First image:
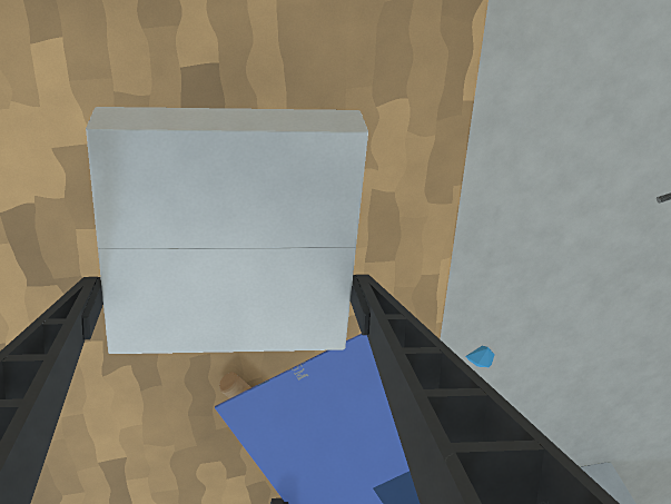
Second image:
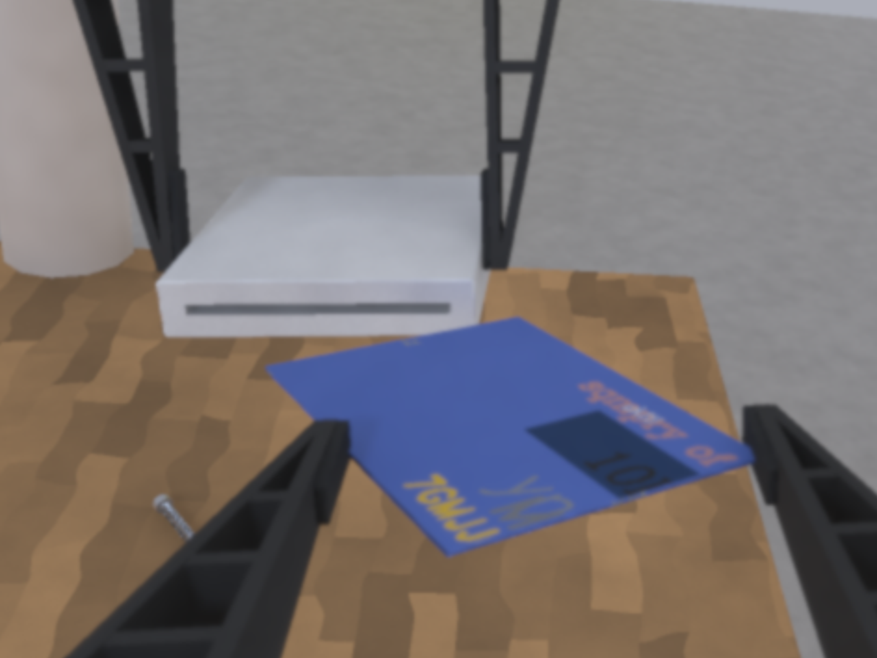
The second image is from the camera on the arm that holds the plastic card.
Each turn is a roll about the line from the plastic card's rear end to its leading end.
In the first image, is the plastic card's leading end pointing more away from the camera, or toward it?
toward
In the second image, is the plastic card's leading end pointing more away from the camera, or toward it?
away
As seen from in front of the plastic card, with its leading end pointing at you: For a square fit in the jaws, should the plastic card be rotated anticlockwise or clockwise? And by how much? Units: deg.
anticlockwise, 0.6°
